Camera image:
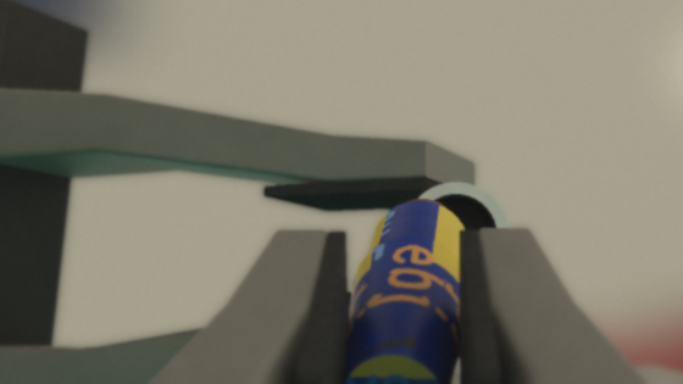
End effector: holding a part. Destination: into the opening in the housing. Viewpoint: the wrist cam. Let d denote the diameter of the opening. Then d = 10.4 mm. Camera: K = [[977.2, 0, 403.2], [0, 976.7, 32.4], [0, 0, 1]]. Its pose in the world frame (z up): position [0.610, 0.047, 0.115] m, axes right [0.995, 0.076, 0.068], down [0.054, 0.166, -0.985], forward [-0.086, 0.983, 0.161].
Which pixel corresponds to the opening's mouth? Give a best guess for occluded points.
(456, 235)
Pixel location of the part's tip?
(423, 230)
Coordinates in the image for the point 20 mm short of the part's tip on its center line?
(413, 289)
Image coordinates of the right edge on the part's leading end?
(455, 230)
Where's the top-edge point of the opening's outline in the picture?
(455, 196)
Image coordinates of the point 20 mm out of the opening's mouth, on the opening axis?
(453, 218)
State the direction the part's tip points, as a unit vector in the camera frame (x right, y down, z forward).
[0.08, -0.14, 0.99]
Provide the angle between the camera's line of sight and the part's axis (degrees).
20
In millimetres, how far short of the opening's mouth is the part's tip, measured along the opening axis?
Can't tell exactly when looking along the axis: about 0 to 12 mm. A look from the side would settle it.
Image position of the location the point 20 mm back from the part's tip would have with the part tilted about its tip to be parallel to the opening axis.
(415, 212)
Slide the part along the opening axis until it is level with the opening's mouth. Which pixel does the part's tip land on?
(424, 232)
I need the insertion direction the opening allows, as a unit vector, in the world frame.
[0.00, 0.99, -0.13]
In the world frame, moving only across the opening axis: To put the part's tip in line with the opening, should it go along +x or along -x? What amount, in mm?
4.4 mm +x
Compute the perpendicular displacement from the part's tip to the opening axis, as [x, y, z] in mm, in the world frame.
[4.4, 0.0, 0.0]
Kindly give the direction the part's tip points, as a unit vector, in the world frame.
[-0.01, 0.95, 0.30]
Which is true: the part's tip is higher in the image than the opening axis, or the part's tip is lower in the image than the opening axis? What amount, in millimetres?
0.4 mm higher
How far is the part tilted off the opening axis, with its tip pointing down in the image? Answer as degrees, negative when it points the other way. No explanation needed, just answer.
-25
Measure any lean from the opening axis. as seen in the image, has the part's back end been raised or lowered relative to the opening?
it's been lowered.
